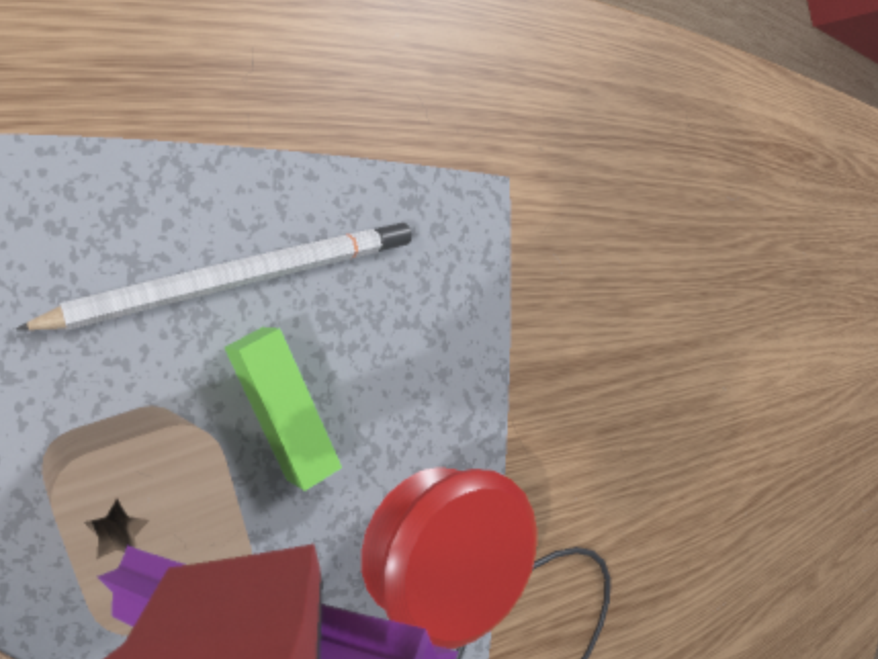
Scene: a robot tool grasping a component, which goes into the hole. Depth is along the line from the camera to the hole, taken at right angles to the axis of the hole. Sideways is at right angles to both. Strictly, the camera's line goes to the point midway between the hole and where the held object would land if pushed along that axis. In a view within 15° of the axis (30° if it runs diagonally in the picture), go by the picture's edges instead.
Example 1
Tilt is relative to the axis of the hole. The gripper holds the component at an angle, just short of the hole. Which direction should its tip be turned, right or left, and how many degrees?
Right, 20 degrees
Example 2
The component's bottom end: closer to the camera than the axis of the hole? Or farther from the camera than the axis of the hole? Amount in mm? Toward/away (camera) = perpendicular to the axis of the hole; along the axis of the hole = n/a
2.1 mm closer
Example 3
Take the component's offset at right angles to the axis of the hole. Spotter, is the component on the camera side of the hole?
Yes
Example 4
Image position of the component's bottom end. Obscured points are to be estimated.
[128, 582]
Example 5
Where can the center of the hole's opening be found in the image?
[116, 531]
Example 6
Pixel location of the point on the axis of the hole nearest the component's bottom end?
[147, 583]
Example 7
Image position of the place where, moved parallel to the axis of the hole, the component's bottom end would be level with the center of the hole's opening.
[101, 530]
